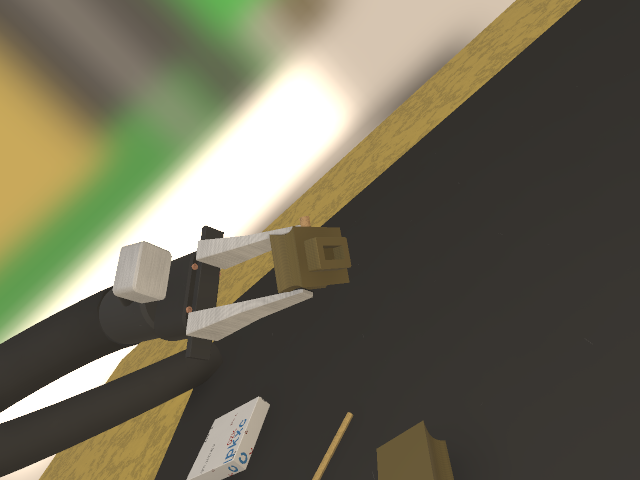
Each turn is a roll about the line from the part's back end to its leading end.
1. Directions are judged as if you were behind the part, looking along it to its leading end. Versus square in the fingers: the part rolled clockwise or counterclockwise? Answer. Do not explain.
Clockwise

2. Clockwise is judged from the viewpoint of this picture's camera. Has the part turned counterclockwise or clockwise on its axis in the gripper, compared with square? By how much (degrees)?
Counterclockwise, 18°
